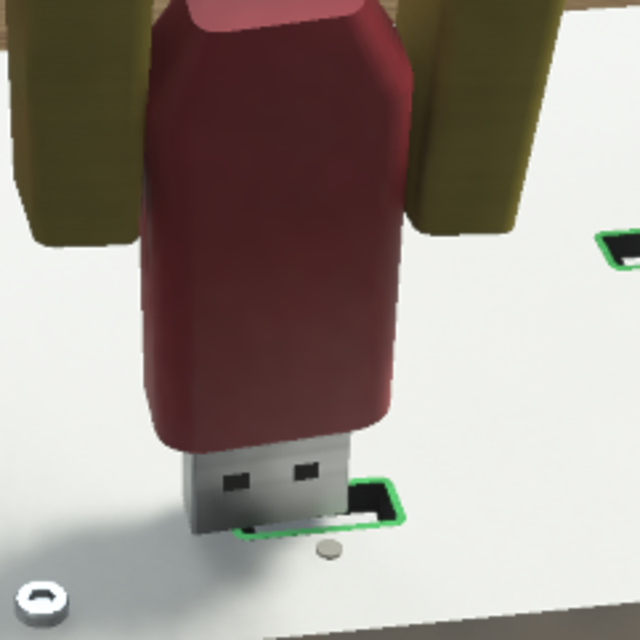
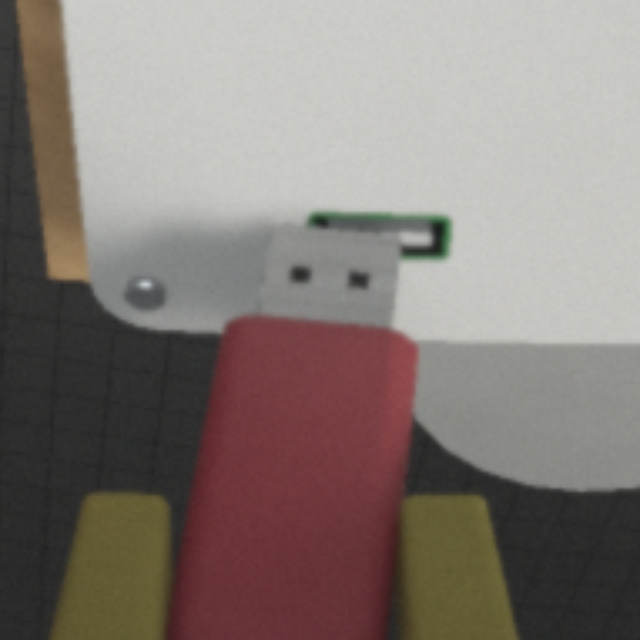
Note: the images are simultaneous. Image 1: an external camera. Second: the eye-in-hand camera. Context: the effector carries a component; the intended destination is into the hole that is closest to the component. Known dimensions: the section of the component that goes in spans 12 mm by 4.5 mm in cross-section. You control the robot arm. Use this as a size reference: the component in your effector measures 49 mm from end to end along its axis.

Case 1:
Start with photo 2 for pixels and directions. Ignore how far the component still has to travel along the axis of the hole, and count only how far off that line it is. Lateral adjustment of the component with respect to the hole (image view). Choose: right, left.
Right

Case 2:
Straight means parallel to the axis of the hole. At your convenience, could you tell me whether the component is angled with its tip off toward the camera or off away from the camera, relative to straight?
Toward

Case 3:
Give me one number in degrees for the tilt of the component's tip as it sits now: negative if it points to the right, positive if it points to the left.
-4°
